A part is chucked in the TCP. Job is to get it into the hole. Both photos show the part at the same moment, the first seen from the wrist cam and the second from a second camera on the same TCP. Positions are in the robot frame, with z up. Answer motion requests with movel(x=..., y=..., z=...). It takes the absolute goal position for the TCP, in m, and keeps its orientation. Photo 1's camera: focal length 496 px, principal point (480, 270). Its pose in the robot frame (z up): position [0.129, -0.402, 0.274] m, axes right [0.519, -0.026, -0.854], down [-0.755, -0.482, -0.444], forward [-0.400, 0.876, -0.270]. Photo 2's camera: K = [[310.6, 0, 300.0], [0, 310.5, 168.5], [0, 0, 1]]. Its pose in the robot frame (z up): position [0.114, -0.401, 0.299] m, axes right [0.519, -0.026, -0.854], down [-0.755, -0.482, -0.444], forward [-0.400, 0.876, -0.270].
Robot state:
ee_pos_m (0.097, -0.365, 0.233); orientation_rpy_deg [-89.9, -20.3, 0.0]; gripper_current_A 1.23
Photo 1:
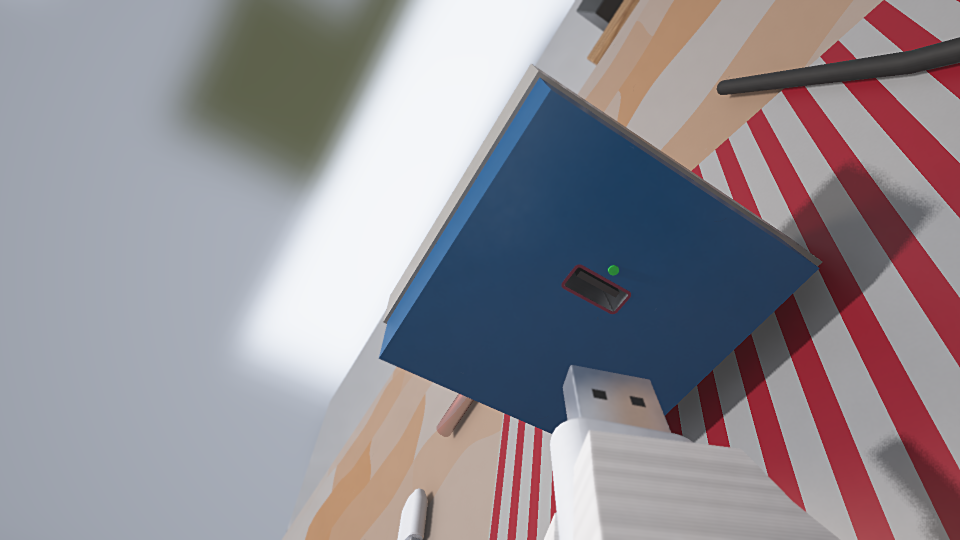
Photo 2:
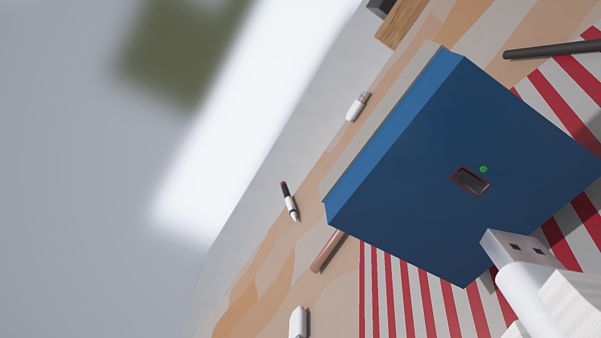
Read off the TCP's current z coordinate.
0.233

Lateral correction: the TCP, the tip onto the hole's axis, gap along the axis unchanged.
movel(x=0.099, y=-0.365, z=0.229)
